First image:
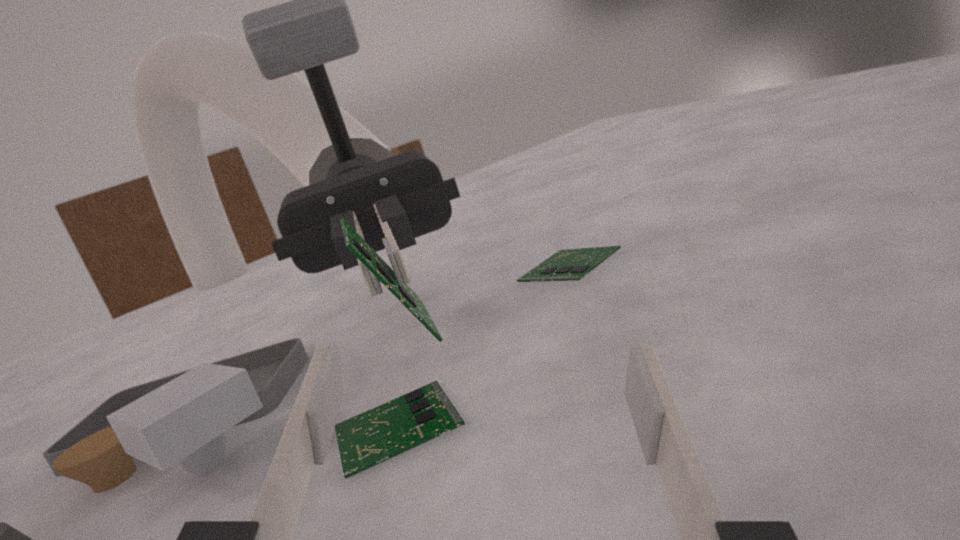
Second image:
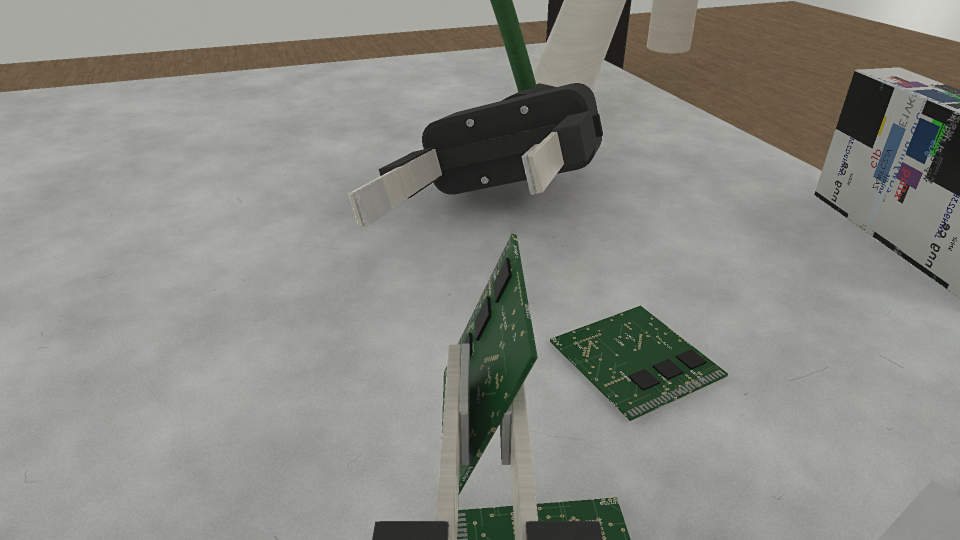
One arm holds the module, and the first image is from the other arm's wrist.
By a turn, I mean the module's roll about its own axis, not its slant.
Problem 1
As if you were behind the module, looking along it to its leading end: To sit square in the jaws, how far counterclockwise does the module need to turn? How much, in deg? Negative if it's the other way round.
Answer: 22

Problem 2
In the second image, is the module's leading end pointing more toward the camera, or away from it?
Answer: Away

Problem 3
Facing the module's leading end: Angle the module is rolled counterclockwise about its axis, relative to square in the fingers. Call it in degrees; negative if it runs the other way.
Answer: 22

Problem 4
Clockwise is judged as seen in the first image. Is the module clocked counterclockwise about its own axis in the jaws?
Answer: Yes
